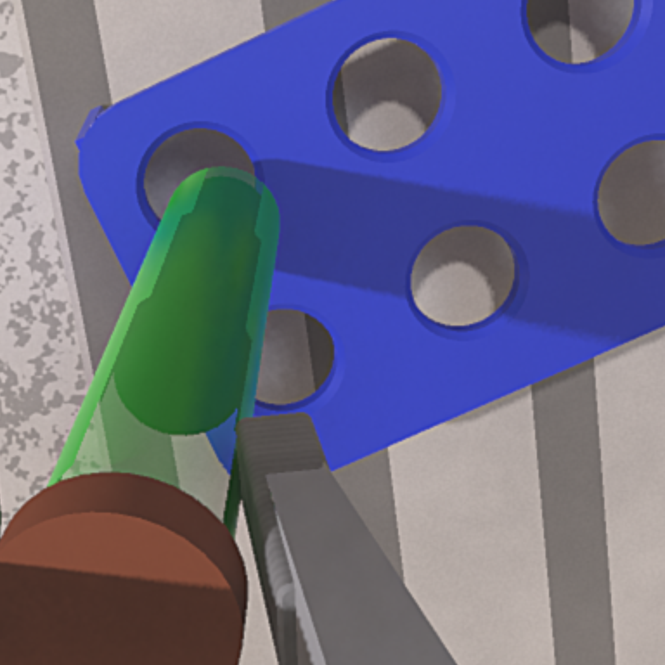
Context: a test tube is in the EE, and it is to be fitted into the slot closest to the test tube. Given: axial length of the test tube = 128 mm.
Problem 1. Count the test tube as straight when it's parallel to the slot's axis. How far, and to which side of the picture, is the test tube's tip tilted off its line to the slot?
7° to the right
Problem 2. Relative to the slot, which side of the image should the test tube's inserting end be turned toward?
Left
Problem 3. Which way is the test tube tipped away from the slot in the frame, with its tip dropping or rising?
rising
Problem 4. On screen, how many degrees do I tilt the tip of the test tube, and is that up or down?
6°, down
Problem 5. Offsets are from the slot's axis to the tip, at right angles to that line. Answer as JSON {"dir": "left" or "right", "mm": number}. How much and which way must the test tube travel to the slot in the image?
{"dir": "left", "mm": 4}
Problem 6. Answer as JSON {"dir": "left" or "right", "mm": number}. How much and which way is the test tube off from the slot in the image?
{"dir": "right", "mm": 4}
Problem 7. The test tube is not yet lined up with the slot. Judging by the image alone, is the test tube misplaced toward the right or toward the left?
Toward the right
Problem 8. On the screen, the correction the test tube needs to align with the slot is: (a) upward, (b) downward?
(a) upward
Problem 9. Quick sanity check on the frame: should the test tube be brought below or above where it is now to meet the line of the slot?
Above
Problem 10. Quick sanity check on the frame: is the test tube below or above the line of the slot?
Below
